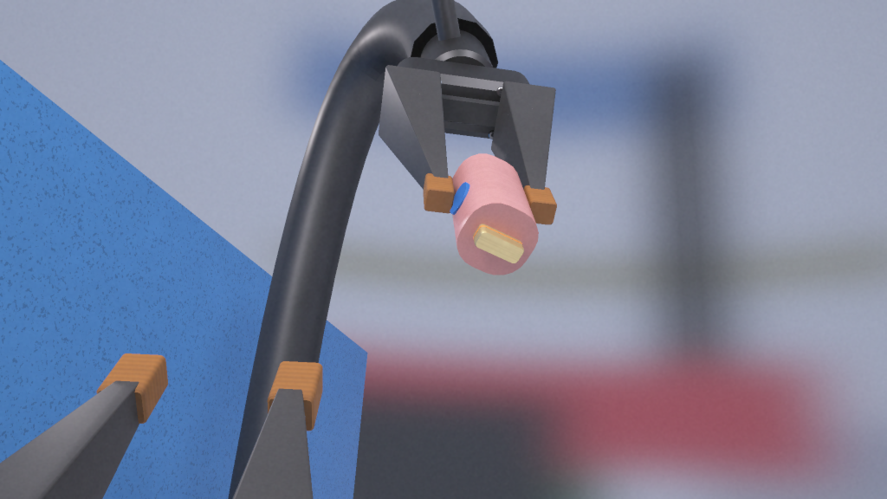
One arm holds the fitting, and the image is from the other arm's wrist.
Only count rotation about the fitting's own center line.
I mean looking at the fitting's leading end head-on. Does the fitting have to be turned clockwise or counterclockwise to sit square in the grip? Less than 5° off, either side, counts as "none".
Counterclockwise
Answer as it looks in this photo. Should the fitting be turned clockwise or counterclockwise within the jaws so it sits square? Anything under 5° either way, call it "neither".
Counterclockwise
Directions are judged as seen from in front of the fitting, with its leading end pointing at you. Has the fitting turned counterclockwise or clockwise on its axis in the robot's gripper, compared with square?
Clockwise
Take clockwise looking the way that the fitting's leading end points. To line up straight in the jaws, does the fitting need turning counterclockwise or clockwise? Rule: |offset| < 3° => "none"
Clockwise
